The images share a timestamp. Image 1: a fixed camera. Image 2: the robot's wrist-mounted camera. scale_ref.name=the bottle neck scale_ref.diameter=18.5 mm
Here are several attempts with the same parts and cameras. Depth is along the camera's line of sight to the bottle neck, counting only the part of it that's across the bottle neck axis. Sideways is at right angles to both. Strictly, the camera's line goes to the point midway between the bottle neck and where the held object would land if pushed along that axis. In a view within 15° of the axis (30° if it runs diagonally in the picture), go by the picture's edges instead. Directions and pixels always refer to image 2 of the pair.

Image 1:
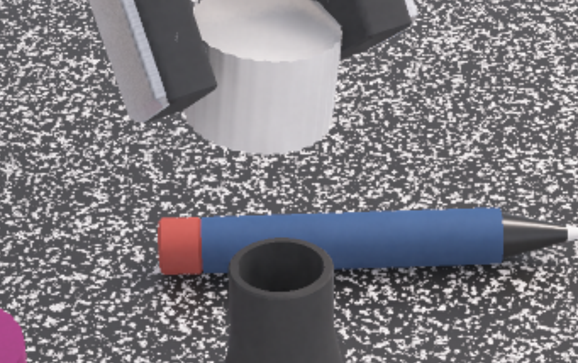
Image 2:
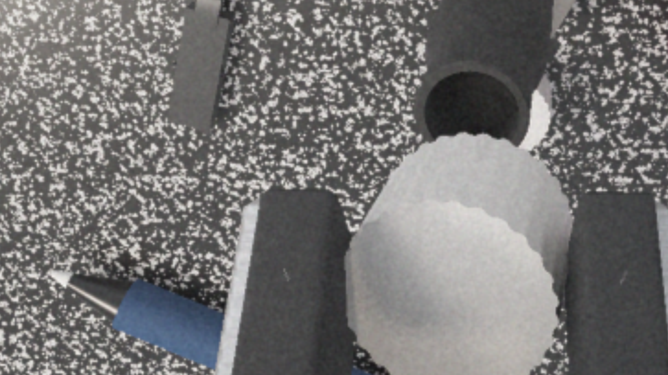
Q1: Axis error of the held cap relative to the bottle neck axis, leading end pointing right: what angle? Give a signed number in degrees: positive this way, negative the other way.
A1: 6
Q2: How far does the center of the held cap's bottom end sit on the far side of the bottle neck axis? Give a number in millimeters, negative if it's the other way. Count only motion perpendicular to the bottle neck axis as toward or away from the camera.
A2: -2.9
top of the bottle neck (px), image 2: [471, 115]
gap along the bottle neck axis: 32.3 mm

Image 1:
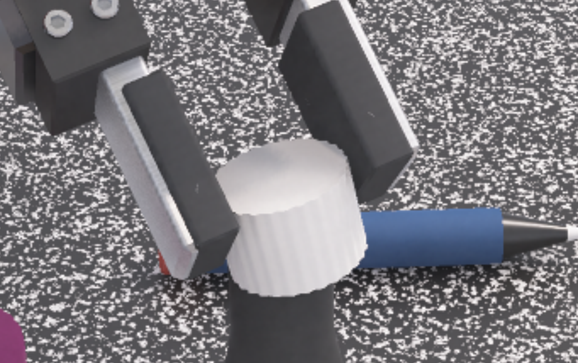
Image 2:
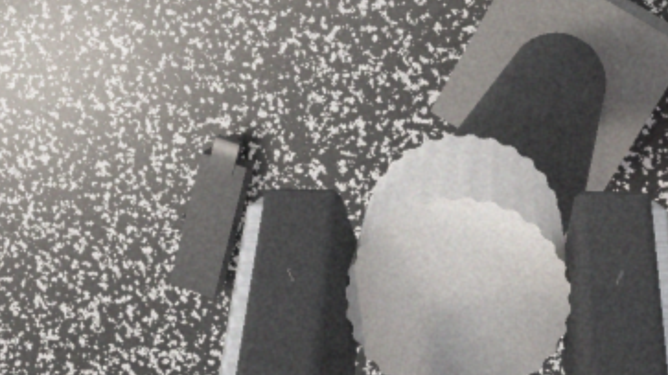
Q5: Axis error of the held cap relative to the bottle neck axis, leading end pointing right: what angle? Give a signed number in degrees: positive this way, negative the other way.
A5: -12
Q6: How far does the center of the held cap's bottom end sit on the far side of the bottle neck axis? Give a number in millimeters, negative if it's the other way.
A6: -3.5
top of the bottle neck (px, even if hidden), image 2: [480, 247]
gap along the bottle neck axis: 4.5 mm

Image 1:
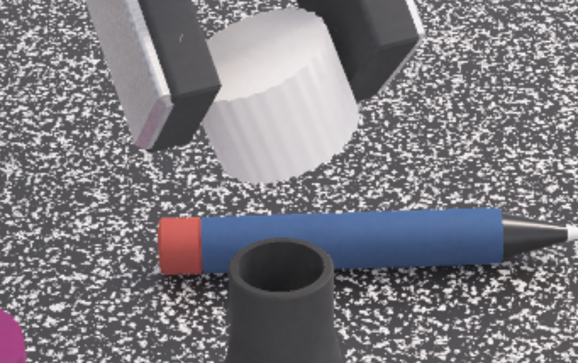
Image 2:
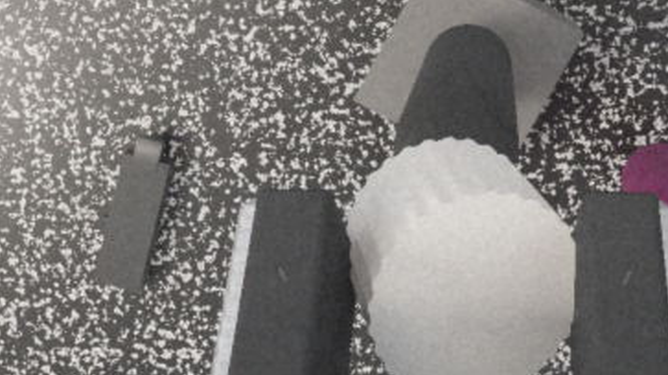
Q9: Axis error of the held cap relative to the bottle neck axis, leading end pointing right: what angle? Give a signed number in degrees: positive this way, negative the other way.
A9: -19
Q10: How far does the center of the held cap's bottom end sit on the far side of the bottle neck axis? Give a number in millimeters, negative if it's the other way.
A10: -5.7
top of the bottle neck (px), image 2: [449, 195]
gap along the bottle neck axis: 29.3 mm
